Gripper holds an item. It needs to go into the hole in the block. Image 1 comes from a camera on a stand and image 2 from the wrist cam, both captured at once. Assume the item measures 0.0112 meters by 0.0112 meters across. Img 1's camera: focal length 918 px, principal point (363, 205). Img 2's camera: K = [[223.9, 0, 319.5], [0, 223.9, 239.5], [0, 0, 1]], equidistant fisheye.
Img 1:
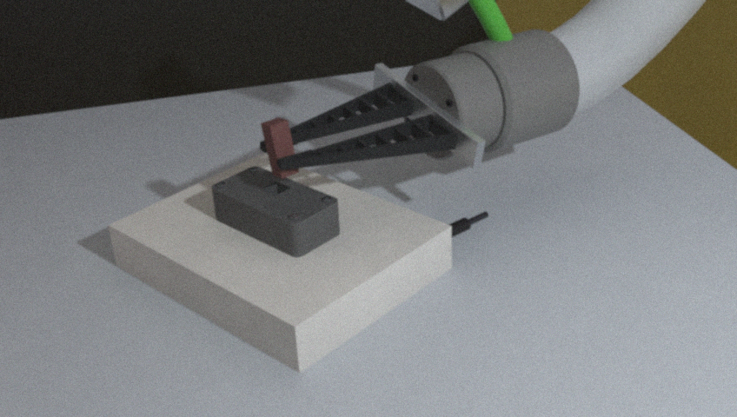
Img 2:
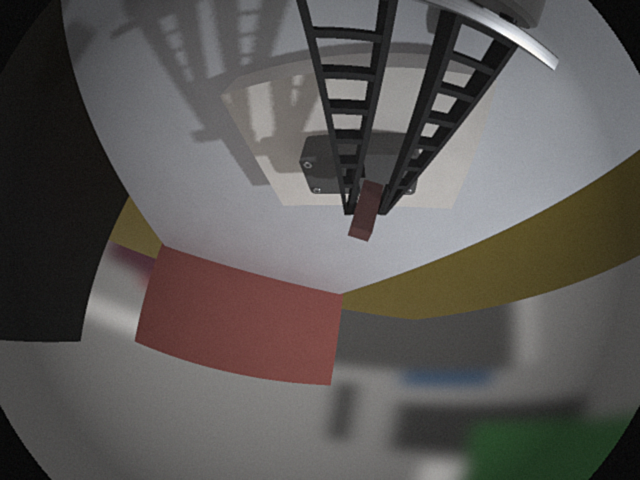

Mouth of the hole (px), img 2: (354, 171)
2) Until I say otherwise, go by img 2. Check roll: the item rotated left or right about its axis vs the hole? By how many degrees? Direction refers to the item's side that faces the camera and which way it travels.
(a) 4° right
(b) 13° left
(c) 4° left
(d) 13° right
d
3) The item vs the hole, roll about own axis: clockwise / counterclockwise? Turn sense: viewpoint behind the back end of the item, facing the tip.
Clockwise
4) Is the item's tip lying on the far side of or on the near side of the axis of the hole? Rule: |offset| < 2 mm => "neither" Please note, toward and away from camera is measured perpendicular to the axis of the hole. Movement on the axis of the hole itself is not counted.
neither
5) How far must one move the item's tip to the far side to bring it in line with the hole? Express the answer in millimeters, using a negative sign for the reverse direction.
0
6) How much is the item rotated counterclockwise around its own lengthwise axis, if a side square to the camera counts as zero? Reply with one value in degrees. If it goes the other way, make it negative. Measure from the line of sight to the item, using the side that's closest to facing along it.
-3
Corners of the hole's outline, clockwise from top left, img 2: (342, 163), (364, 163), (365, 178), (345, 178)
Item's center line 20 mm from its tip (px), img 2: (364, 216)
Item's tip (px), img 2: (372, 187)
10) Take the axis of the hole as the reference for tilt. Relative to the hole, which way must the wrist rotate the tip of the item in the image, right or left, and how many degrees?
Left, 11 degrees
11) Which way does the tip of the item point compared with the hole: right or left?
Right
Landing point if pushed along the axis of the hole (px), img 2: (372, 171)
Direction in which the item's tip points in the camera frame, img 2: [0.32, -0.87, 0.37]
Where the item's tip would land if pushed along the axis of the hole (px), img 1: (287, 194)
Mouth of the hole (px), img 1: (275, 188)
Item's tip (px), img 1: (285, 173)
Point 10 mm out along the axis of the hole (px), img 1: (273, 173)
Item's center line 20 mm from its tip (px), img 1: (278, 140)
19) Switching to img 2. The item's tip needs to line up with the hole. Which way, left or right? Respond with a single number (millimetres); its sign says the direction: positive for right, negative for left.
-11
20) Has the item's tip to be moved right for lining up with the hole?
No
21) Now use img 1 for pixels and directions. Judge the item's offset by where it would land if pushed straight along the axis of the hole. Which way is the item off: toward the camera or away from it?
Toward the camera, 8 mm.
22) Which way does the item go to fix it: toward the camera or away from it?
Away from the camera, 8 mm.
